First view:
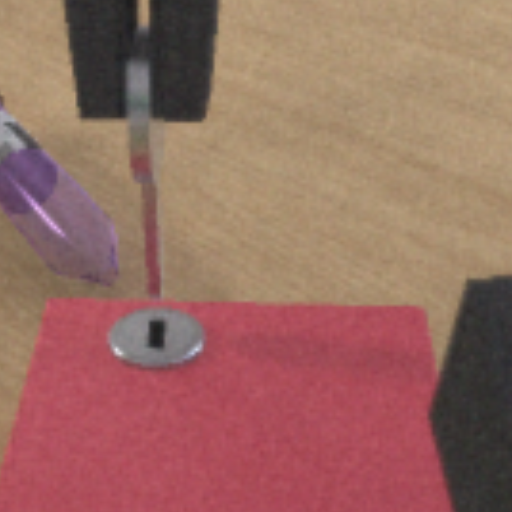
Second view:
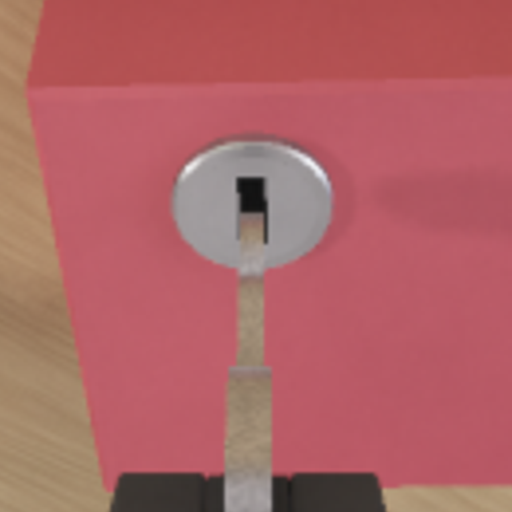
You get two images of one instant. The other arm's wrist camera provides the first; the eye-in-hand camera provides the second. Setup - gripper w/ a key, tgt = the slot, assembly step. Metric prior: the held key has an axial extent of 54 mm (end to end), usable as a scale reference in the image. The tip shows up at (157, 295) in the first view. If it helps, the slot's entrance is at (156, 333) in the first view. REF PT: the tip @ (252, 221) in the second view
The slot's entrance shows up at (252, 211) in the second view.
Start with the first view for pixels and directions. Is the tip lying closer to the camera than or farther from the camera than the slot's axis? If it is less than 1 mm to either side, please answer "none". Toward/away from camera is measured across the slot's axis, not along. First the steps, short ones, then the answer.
The first view: tip at (157, 295), slot at (156, 333)
The second view: tip at (252, 221), slot at (252, 211)
Let g be the gap along the axis, d the offset away from the first view's camera, and s the offset to the right in the first view
s ≈ 0.5 mm
In the first view it looks 7.3 mm out along the axis: 0.81 g + 0.59 d = 7.3
In the second view it looks 1.2 mm out along the axis: 0.63 g - 0.77 d - 0.1 s = 1.2
Solving: g = 6.4 mm, d = 3.6 mm
Answer: Farther
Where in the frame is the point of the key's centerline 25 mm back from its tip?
(151, 183)
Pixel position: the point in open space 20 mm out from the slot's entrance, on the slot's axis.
(153, 246)
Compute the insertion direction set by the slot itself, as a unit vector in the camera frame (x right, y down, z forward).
[0.06, 0.85, 0.52]
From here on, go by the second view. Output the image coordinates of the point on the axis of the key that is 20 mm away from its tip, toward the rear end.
(250, 354)
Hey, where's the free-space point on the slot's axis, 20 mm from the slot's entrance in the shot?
(253, 334)
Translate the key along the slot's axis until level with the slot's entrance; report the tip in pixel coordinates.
(252, 185)
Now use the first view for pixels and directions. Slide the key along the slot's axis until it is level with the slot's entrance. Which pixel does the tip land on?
(158, 322)
